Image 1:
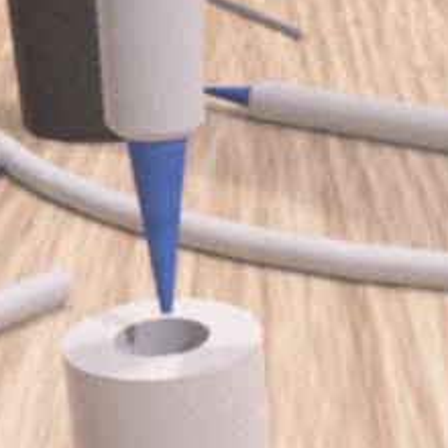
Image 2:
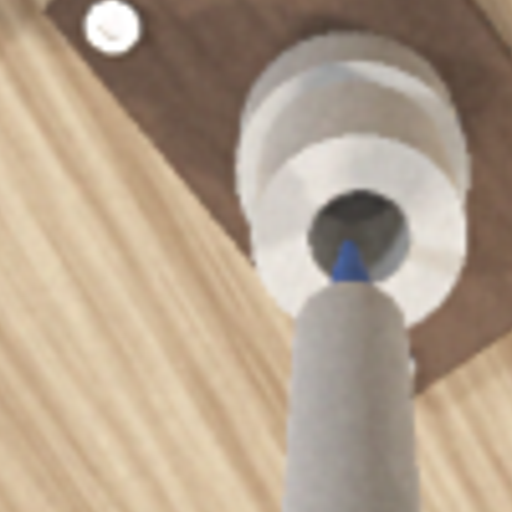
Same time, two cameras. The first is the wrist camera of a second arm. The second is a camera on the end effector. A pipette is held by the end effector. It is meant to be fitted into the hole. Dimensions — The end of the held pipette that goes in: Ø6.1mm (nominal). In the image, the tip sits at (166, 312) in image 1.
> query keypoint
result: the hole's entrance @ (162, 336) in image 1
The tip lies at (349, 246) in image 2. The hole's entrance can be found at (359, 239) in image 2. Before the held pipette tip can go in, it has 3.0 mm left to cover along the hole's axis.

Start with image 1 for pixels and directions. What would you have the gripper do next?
It's lined up and straight, so guide it straight in.
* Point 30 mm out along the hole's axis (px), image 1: (134, 46)
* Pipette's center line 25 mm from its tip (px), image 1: (152, 68)
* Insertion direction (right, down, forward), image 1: [0.02, 0.92, 0.40]
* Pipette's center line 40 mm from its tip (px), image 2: (351, 444)
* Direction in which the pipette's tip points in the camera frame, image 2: [-0.03, -0.39, 0.92]
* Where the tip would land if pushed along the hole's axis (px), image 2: (348, 235)
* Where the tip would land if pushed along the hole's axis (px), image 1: (169, 339)
